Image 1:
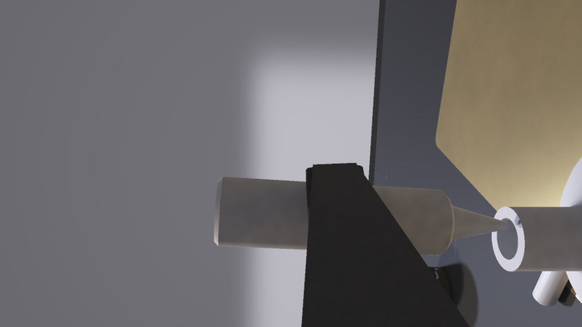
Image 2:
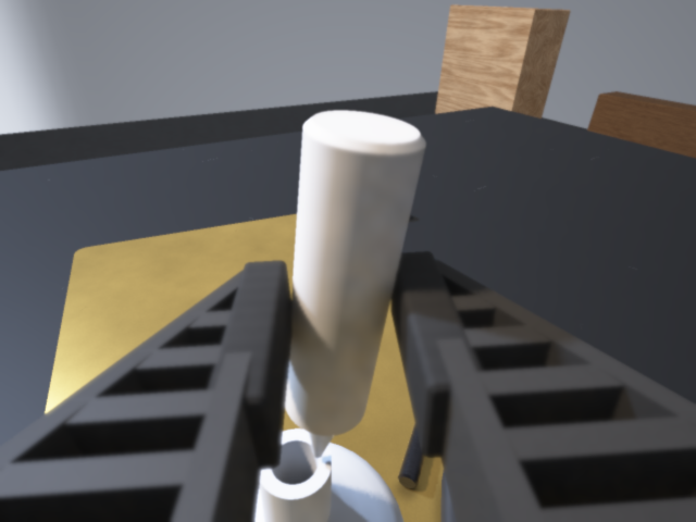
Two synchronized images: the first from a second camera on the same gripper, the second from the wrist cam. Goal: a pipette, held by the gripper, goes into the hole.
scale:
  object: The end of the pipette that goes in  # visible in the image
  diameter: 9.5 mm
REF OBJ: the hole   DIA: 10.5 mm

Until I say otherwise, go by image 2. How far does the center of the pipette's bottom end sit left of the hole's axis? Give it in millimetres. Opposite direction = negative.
-5.1

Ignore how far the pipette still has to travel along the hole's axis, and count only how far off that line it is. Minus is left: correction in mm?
-5.1 mm

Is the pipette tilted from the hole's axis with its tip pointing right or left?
Left

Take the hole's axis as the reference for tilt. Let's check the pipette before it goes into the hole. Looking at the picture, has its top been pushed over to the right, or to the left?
Right

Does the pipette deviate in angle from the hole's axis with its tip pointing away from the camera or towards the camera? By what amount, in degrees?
Away, 0.9°
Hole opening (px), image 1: x=506, y=238
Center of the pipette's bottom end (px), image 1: x=506, y=225
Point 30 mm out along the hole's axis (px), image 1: x=390, y=238
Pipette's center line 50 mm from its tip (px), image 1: x=306, y=215
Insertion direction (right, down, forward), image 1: [1.00, 0.01, 0.04]
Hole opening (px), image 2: x=294, y=461
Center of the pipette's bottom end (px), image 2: x=317, y=454
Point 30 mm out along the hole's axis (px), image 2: x=289, y=363
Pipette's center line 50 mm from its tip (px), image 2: x=346, y=261
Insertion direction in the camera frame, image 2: [-0.03, 0.85, 0.53]
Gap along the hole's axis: 2.1 mm
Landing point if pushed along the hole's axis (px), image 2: x=318, y=459
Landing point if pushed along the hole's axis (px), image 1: x=514, y=225
